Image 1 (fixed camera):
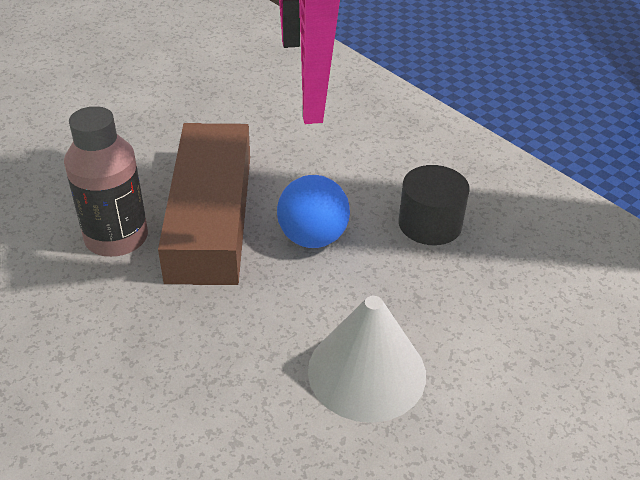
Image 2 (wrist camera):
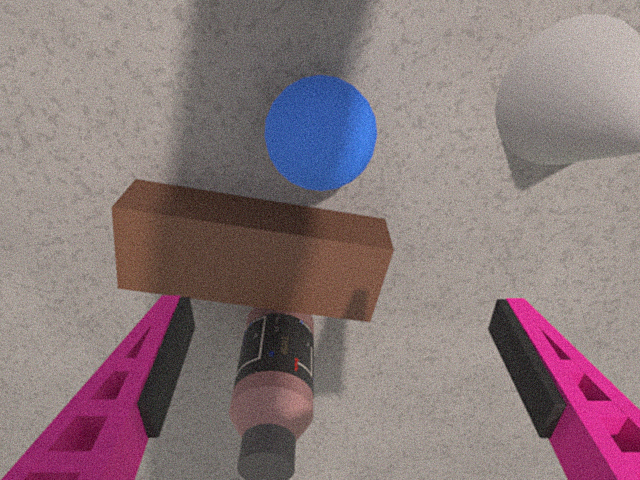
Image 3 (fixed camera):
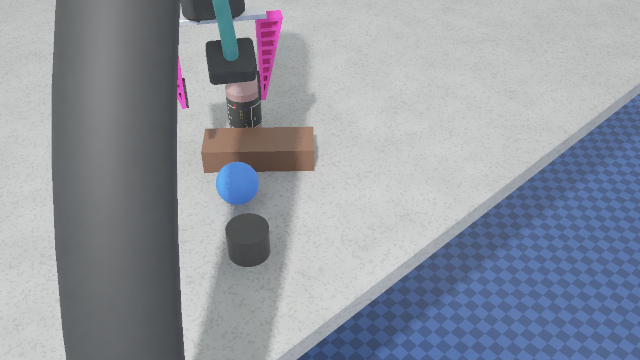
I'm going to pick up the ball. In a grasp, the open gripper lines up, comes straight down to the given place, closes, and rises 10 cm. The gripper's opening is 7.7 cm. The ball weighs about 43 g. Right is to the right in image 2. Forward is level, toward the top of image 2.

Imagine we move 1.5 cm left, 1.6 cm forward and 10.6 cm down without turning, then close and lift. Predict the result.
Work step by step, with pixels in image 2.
Open fingertips: [210, 125] and [383, 128]
Their height above the table: 3.2 cm
Way in: clear.
The fingers overlap it by 2.0 cm from their tips.
Width at the pads: 4.9 cm
Once gripped, the pads press on it about 10° from head-on.
Weight: about 43 g
Center of mass: [320, 134], 0.5 cm horizontally from the middle of where it's gripped
The pads can hold that.
Answer: It's held firmly, and lifts cleanly.

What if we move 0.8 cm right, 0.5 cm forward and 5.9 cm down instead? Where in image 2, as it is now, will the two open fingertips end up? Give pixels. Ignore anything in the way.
[252, 191] and [461, 194]

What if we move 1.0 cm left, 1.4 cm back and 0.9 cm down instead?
[172, 327] and [435, 329]

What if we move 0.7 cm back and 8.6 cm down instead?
[243, 190] and [420, 192]

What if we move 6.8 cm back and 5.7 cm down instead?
[246, 342] and [416, 343]
